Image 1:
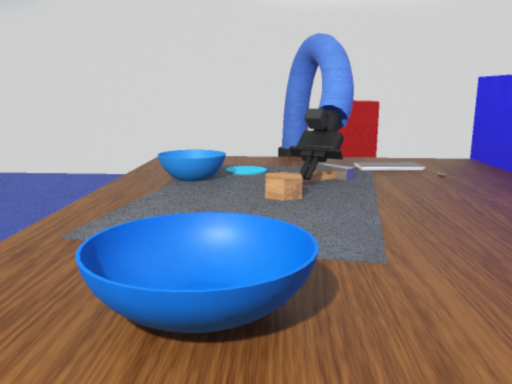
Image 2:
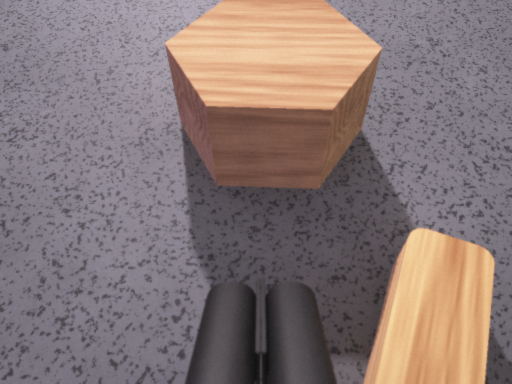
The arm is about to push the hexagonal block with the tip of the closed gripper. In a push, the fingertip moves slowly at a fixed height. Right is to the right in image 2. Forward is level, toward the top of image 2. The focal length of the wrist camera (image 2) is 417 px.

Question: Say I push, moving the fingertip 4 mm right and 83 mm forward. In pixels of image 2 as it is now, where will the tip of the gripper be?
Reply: [270, 83]

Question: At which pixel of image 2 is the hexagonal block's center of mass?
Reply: [271, 89]

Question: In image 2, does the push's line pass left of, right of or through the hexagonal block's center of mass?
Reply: Through it

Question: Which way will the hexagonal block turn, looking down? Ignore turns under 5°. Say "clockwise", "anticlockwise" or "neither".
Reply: neither
